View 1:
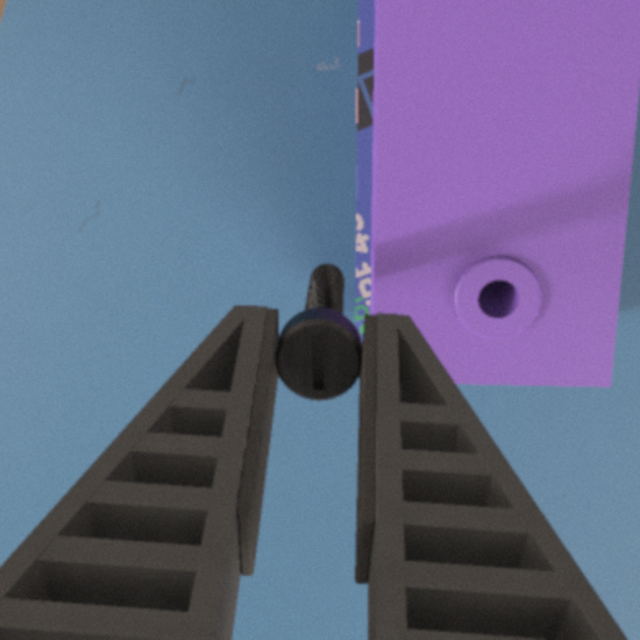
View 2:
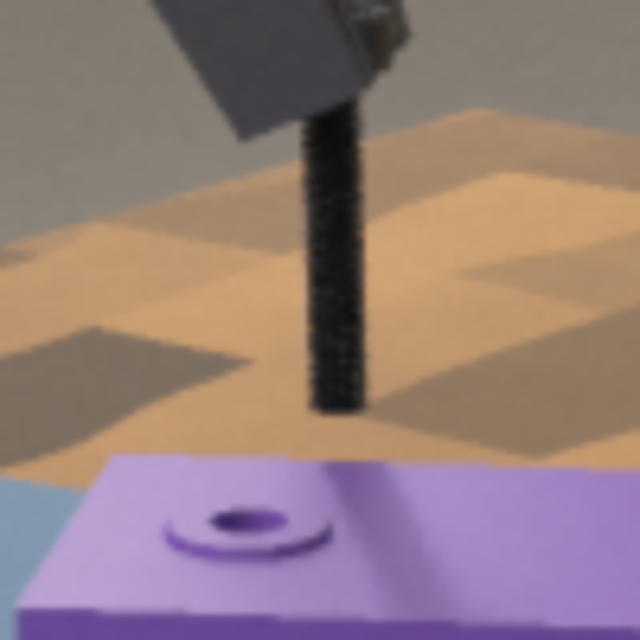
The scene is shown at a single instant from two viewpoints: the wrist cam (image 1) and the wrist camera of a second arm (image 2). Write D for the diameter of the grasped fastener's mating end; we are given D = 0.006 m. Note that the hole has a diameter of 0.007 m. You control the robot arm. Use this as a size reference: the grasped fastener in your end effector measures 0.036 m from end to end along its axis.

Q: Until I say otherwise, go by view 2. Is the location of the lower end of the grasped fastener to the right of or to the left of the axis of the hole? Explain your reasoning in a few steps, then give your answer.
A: Tip at [338, 407], hole at [248, 521]
Gap along the axis ≈ 1.5 mm
Pushed straight in, it lands at [338, 423]
Its miss has a component of 92.8 px right
Scale that way ≈ 11.0 px/mm
Offset = 92.8 / 11.0 = 8.4 mm
=> right
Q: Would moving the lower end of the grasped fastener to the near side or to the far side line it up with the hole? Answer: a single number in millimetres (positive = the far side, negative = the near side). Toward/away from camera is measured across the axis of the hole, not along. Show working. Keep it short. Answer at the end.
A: View 2: tip at [338, 407], hole at [248, 521]
View 1: tip at [327, 279], hole at [498, 299]
Let g be the gap along the axis, d the offset away from view 2's camera, and s the offset to the right in view 2
s ≈ 8.4 mm
In view 2 it looks 10.3 mm out along the axis: 0.95 g + 0.32 d = 10.3
In view 1 it looks -23.9 mm across the axis (right is positive): -0.94 d + 0.33 s = -23.9
Solving: g = 1.3 mm, d = 28.4 mm
=> -28.4
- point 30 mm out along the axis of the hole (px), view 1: [535, 368]
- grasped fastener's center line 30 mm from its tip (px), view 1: [320, 344]
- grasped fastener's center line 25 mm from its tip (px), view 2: [331, 138]
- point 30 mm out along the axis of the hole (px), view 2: [235, 174]
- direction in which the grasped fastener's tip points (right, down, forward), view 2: [0.00, 0.87, 0.49]
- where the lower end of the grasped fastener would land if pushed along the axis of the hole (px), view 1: [327, 276]
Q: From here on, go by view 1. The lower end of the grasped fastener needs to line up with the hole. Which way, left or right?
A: right
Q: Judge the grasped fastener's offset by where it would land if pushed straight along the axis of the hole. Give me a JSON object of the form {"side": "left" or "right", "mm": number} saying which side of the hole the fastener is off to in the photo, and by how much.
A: {"side": "left", "mm": 27.6}
